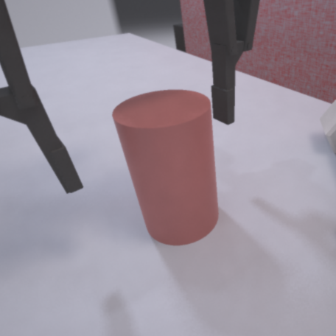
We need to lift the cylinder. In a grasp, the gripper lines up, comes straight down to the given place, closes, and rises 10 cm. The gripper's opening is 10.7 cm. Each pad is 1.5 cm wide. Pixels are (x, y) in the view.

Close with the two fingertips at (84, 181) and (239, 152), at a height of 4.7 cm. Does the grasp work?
Yes
